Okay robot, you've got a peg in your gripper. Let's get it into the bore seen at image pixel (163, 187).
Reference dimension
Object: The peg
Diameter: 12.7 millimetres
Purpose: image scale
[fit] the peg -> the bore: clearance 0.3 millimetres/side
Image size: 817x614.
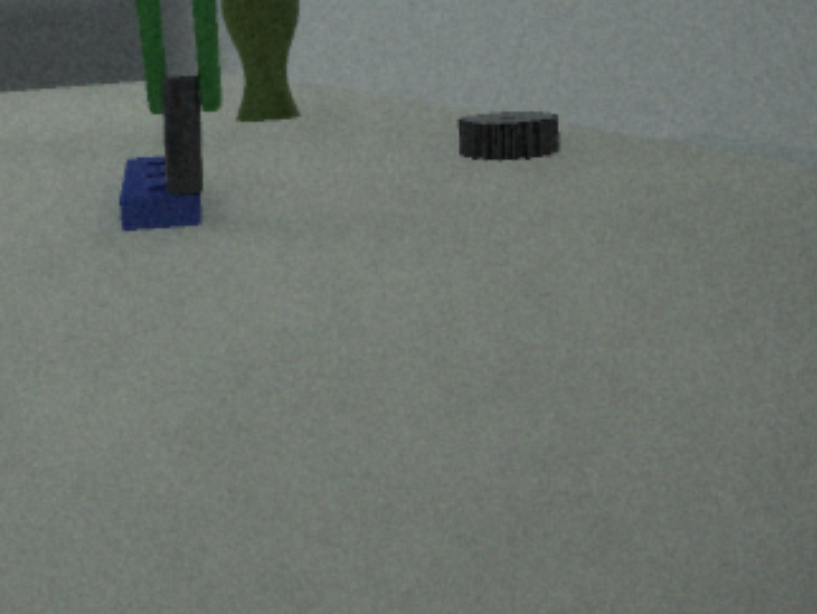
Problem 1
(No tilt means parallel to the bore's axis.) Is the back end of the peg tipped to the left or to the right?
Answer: right
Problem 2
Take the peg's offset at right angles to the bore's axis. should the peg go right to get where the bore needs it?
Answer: no
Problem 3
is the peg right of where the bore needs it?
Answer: yes
